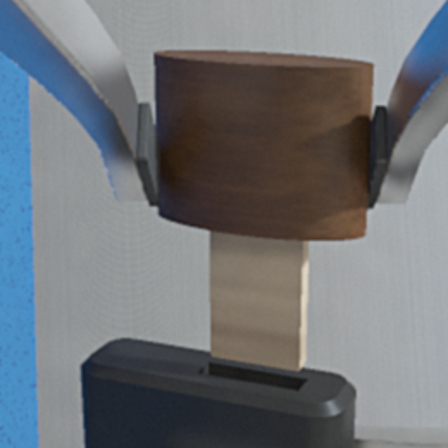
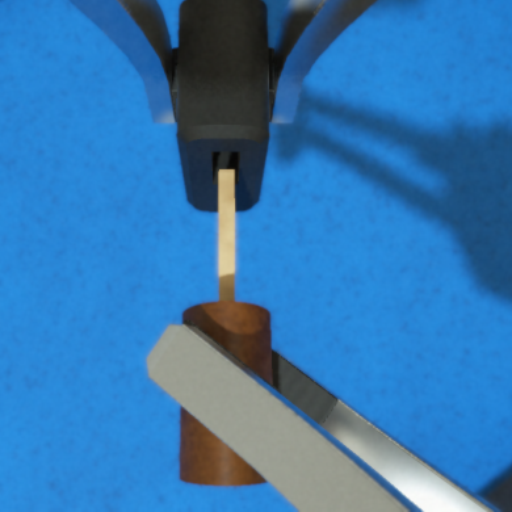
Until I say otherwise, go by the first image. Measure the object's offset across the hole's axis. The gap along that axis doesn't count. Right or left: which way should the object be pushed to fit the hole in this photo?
It should be pushed to the left.
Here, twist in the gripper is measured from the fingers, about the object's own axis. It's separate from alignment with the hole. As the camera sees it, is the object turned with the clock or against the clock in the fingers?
with
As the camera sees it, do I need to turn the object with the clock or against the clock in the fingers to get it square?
against
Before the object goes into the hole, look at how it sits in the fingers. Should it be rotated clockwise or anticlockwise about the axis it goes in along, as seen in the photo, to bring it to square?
It should be rotated anticlockwise.
